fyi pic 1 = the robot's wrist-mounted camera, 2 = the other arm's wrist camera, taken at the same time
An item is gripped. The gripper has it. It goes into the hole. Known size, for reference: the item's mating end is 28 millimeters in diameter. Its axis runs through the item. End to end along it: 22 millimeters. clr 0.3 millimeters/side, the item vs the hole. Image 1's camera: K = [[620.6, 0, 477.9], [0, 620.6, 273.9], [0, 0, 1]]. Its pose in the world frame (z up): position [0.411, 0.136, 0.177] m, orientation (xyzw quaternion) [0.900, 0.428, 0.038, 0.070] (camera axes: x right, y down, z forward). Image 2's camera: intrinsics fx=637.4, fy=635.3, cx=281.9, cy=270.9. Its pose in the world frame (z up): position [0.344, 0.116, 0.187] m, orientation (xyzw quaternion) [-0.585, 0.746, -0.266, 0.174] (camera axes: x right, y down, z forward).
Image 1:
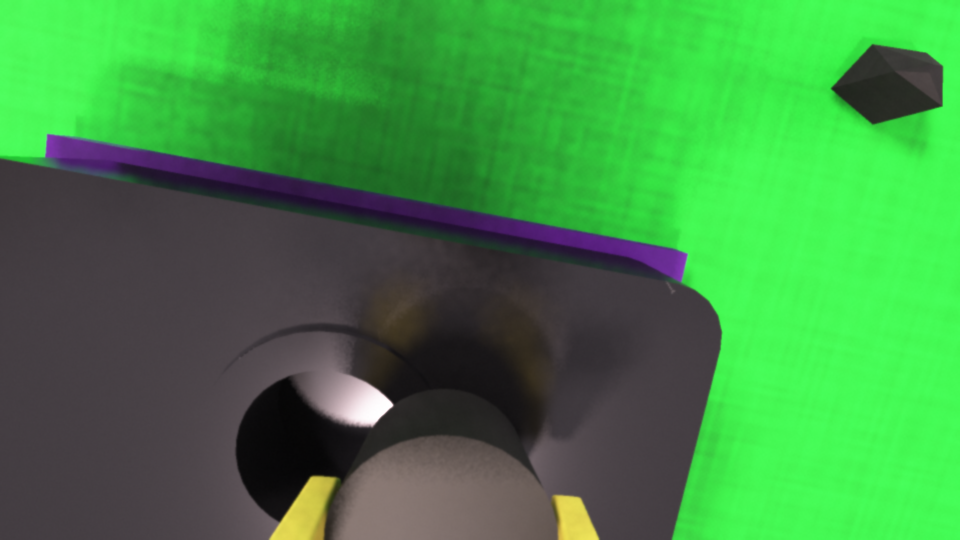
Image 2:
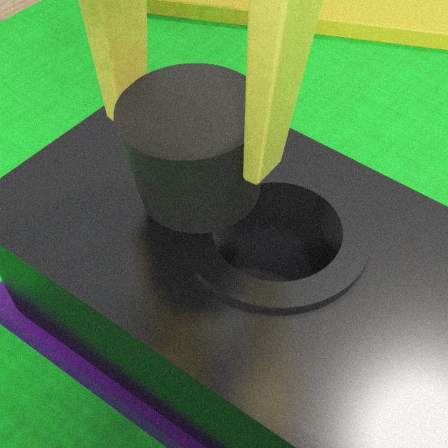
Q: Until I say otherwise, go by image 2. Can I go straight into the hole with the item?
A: Not yet. Swing the item's rear end 3 degrees right, pivoting on its leading end. Move the item 17.0 mm right and 10.1 mm toward the camera. Then slide it straight in.

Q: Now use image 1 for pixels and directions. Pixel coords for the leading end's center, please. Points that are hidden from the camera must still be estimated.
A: (442, 468)

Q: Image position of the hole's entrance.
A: (323, 454)

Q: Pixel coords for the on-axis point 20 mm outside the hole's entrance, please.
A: (287, 522)

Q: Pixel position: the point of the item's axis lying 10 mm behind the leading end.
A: (442, 498)

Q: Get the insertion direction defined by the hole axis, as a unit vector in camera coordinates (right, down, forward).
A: [-0.01, -0.16, 0.99]

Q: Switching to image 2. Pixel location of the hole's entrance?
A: (277, 229)

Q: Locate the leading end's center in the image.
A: (200, 188)

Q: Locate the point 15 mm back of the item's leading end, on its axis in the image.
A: (193, 137)

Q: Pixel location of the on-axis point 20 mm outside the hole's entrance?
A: (282, 161)

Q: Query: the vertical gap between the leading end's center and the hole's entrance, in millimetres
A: 2.1

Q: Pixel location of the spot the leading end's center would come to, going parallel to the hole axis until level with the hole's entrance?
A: (201, 195)

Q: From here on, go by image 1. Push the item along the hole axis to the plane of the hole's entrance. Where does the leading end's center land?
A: (443, 461)
